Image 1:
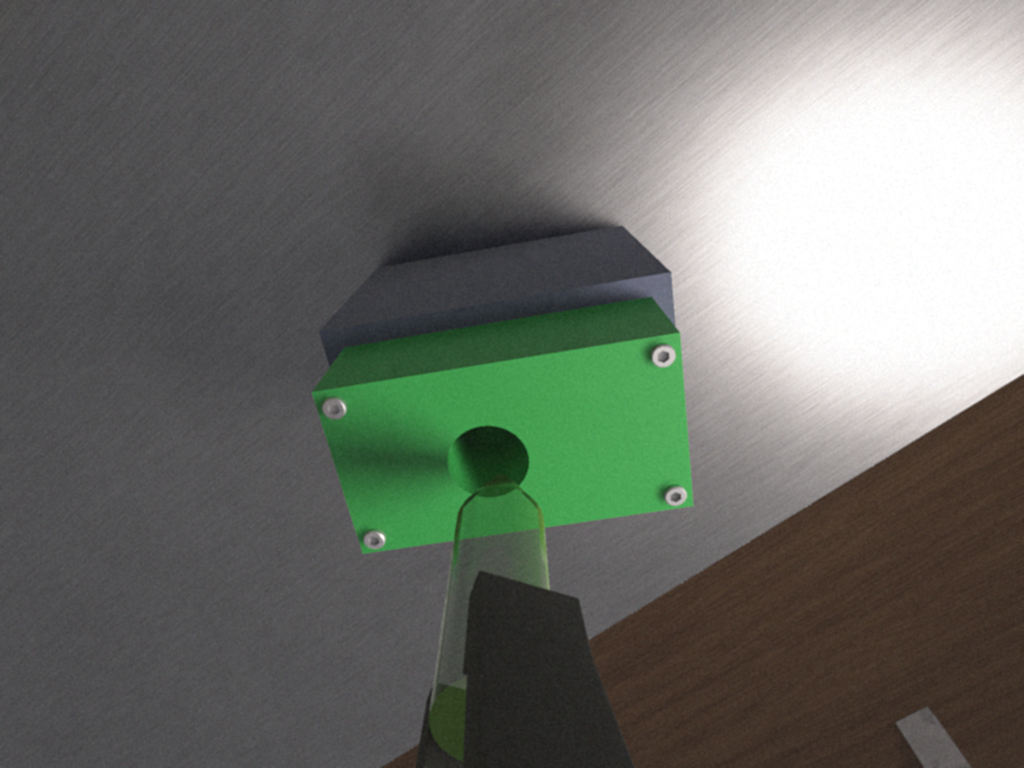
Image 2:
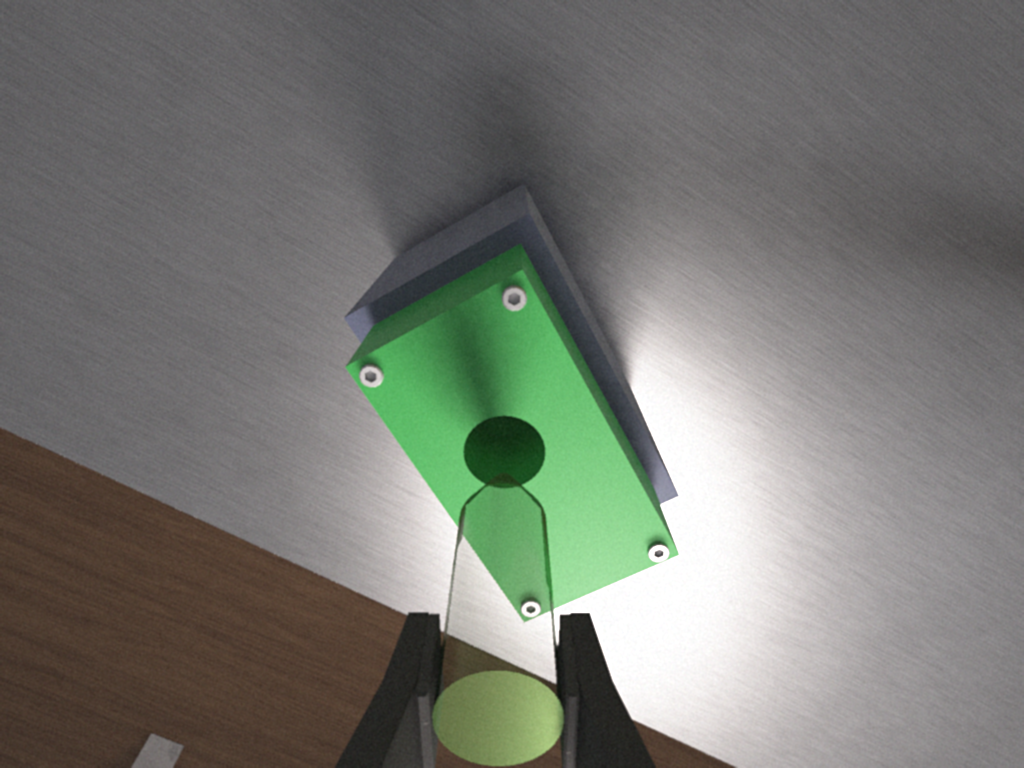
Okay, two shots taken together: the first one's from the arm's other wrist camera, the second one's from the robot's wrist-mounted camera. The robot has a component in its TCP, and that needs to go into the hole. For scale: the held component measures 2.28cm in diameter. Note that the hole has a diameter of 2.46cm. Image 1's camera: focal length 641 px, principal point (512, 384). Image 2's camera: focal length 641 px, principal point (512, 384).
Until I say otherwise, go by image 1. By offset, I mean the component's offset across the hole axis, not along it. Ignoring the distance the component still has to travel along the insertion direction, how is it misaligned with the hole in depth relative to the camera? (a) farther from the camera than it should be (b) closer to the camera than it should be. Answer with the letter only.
a
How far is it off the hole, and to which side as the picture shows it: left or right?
4 mm to the right
